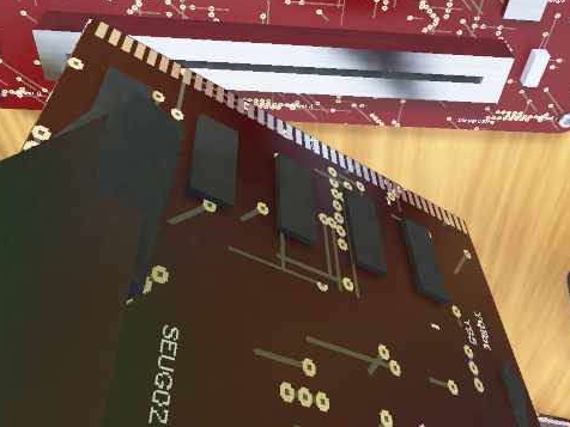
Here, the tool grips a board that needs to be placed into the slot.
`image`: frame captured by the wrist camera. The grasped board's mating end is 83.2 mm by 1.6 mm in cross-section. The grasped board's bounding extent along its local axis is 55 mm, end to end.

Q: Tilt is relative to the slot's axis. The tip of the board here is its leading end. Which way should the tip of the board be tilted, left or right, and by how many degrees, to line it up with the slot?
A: Right, 3 degrees
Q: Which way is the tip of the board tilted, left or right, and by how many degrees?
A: Left, 3 degrees
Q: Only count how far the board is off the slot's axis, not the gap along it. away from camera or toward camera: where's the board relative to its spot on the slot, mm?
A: away from camera, 2.9 mm
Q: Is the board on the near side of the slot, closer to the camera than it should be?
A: No
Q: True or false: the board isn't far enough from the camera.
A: False
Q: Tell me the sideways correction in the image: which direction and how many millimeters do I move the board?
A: Left, 5.4 mm
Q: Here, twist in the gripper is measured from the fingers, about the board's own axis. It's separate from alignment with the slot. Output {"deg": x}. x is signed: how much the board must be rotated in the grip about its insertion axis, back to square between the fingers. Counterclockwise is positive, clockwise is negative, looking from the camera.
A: {"deg": -12}
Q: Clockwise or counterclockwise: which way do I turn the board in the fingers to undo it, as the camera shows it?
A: clockwise
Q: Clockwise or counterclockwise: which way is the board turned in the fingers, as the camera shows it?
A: counterclockwise
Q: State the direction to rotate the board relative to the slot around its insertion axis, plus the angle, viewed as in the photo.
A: counterclockwise, 34°
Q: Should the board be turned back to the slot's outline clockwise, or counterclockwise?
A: counterclockwise
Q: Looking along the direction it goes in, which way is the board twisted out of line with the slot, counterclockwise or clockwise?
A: It's twisted 34° clockwise out of line.
